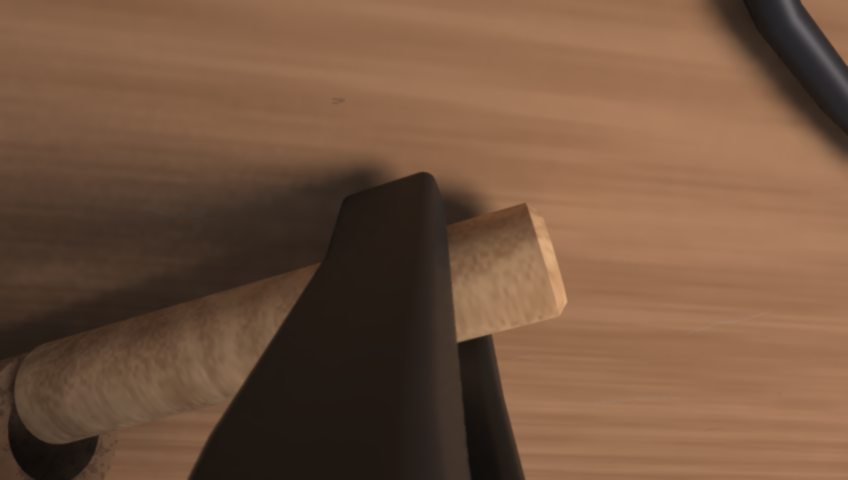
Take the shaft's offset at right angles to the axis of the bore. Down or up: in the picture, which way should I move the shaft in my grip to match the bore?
down
